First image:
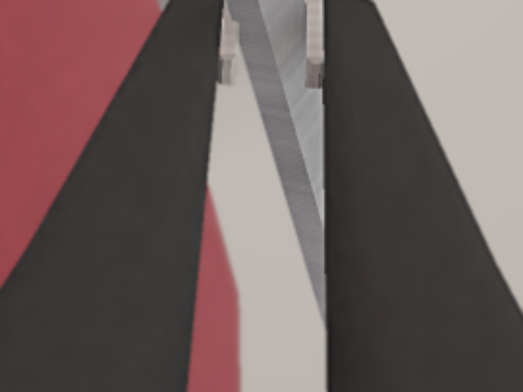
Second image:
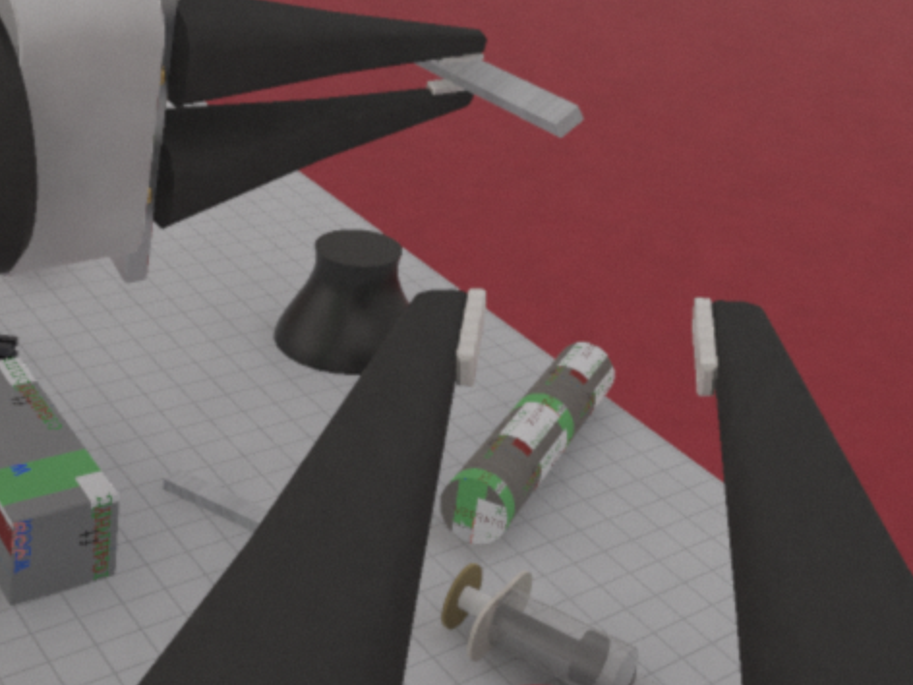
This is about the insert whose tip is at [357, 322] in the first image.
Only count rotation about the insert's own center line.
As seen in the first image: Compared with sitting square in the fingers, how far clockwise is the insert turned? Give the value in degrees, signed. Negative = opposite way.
30
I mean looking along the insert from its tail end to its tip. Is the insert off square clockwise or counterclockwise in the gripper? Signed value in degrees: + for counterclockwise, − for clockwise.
-30
